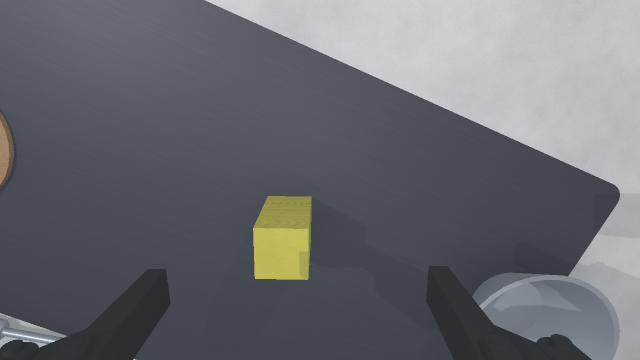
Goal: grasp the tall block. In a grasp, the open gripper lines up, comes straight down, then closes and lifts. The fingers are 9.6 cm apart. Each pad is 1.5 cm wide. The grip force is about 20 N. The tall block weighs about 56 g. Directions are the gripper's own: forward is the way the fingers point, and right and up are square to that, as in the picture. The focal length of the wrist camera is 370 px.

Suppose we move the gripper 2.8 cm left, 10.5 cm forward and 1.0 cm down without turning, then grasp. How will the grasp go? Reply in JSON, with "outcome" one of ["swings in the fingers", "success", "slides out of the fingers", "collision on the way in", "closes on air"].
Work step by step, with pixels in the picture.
Open fingertips: (192, 214) and (339, 212)
Their height above the table: 3.0 cm
Way in: clear.
The fingers overlap it by 3.0 cm from their tips.
Width at the pads: 3.2 cm
Once gripped, the pads press on it about 5° from head-on.
Weight: about 56 g
Center of mass: (286, 233), 1.4 cm horizontally from the middle of where it's gripped
The pads can hold that.
Answer: {"outcome": "success"}

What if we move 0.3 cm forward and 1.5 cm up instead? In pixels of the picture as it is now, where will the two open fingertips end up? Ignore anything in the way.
(167, 247) and (427, 243)

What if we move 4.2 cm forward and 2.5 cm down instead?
(208, 286) and (400, 284)

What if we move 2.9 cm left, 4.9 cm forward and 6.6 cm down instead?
(166, 347) and (341, 345)

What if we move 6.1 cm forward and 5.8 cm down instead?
(223, 320) and (391, 318)

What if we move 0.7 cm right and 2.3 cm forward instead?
(205, 258) and (428, 255)

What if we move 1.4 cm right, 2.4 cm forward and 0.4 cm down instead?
(224, 265) and (444, 262)

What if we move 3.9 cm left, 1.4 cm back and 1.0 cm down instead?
(41, 336) and (322, 333)
